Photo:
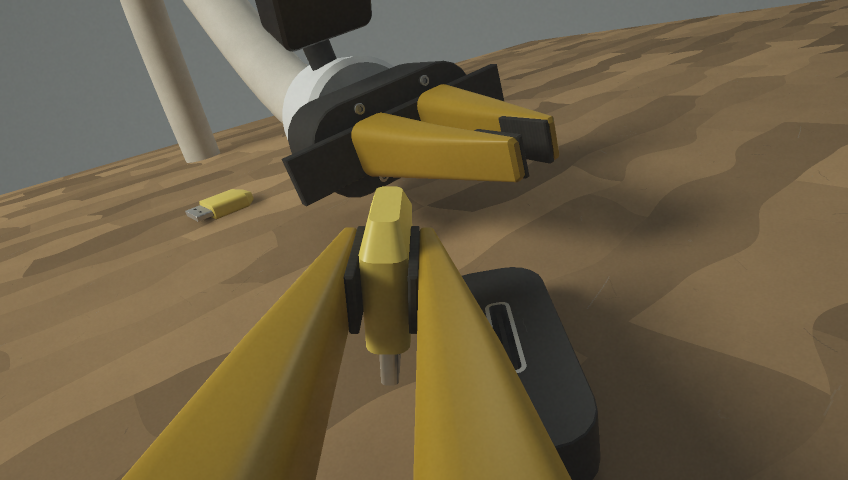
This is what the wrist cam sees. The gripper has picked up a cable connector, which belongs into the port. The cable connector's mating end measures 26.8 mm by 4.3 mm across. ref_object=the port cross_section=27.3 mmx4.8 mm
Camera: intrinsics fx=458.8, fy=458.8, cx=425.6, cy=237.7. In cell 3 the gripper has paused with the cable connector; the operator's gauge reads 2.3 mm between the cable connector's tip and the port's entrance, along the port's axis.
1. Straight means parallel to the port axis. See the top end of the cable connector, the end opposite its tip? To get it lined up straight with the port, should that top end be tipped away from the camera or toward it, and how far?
Away from the camera, 5 degrees.

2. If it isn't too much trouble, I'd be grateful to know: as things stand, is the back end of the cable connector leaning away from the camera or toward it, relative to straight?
Toward

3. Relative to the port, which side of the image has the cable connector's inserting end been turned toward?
Left

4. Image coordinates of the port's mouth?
[503, 334]

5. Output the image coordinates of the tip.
[393, 346]

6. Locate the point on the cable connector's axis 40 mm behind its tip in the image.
[387, 206]

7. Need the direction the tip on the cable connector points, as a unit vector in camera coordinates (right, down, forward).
[0.00, 0.88, 0.48]

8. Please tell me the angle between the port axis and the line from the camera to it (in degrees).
52 deg

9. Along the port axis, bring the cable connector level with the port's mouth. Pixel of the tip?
[395, 353]
